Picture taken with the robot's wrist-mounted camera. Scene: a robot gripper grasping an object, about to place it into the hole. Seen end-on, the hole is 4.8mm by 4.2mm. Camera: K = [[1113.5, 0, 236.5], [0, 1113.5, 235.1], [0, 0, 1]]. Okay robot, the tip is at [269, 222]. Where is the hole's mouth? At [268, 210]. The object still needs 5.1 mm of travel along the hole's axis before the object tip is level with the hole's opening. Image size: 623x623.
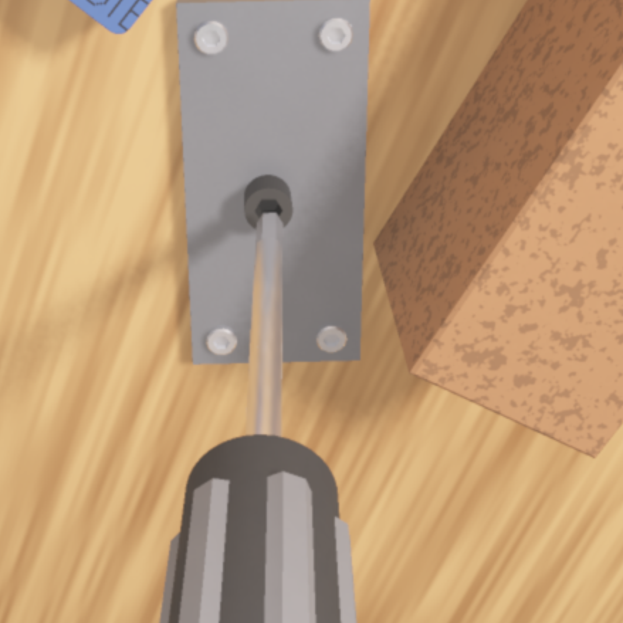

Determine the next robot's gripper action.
Swing the object's tail end 3° right, pivoting on its tip. Then push it straight in.

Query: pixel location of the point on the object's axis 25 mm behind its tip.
[267, 296]

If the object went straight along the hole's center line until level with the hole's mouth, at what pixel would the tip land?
[268, 210]
